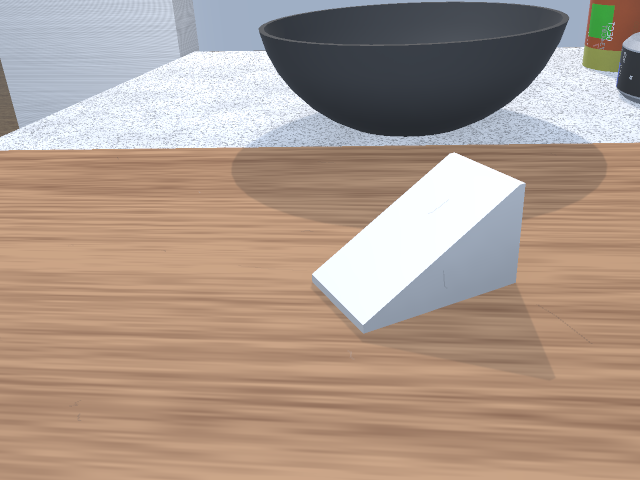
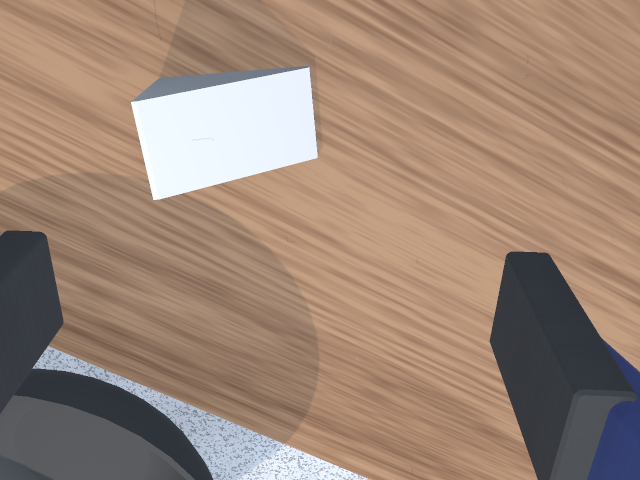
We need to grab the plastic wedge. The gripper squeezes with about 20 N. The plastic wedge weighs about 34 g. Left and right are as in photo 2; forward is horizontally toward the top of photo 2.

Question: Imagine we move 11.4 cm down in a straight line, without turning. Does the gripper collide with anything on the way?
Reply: Yes.
